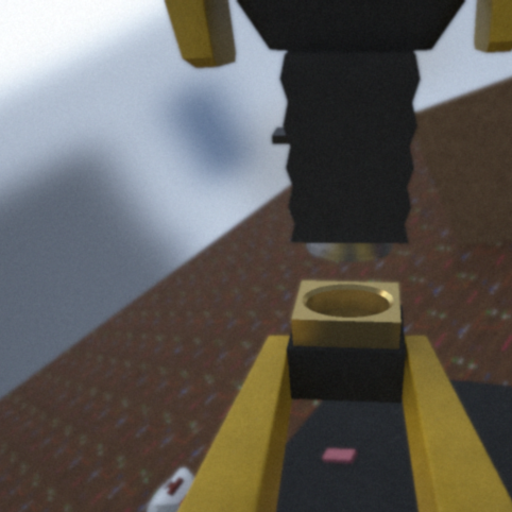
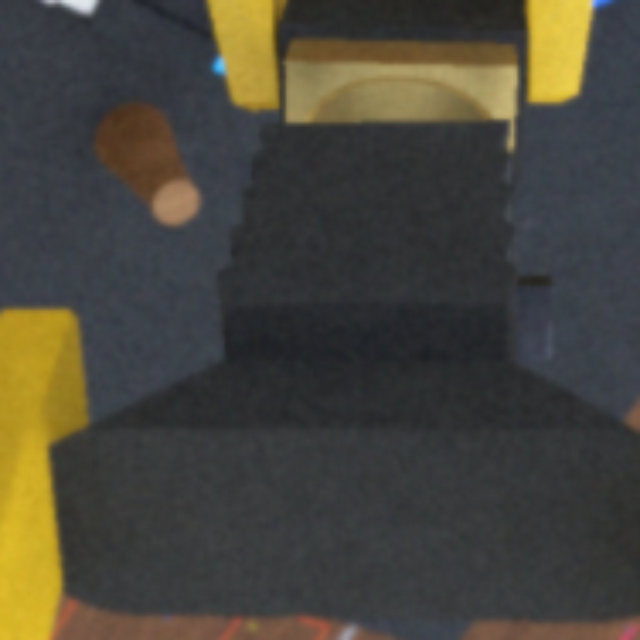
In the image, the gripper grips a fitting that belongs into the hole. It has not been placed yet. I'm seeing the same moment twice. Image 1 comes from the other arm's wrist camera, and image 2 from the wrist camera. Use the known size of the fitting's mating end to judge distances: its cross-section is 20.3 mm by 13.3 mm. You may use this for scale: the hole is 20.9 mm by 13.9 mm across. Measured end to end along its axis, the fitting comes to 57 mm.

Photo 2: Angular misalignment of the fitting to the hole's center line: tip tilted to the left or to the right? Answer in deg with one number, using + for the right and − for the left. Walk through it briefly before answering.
Tip at [390, 196]
50 mm back along its center line: [362, 474]
If it were straight, that would be at [364, 460]
The difference has a component of 0.6 px to the left
At about 12.7 px/mm, that's 0.6 / 12.7 = 0.0 mm
Its tail end leans asin(0.0 / 50) = 0° that way
Final answer: 0

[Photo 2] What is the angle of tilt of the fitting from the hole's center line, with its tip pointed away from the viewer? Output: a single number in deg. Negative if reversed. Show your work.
If it were straight, the fitting would be seen about 25° from end-on
It's seen about 26° from end-on
Its tail end leans 26 - 25 = 1° away from the viewer, so its tip points toward the viewer
Final answer: -1

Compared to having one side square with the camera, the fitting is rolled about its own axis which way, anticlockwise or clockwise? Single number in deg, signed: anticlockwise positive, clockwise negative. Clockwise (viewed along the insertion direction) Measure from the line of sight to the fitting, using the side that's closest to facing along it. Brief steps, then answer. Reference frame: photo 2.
Across its tip, its midline runs from [301, 197] to [480, 195]
Square to the camera, that would run from [301, 188] to [479, 205]
So it's rolled about 7° anticlockwise
Final answer: 7

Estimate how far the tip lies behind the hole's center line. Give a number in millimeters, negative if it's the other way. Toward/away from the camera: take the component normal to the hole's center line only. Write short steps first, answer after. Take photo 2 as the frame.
Photo 2: tip at [390, 196], hole at [399, 142]
Photo 1: tip at [349, 250], hole at [347, 299]
Let g be the gap along the axis, d the offset away from photo 2's camera, and s the offset to the right in photo 2
s ≈ -0.4 mm
In photo 2 it looks 5.8 mm out along the axis: 0.38 g + 0.92 d = 5.8
In photo 1 it looks 11.7 mm out along the axis: 0.85 g + 0.52 d + 0.07 s = 11.7
Solving: g = 13.3 mm, d = 0.8 mm
Final answer: 0.8

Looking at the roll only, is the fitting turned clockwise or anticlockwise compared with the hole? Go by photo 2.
anticlockwise

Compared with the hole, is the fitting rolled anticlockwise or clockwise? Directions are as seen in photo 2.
anticlockwise
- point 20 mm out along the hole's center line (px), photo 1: [347, 224]
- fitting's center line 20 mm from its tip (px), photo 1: [350, 163]
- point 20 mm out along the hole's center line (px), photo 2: [392, 217]
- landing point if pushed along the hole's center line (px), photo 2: [394, 148]
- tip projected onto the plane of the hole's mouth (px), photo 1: [349, 298]
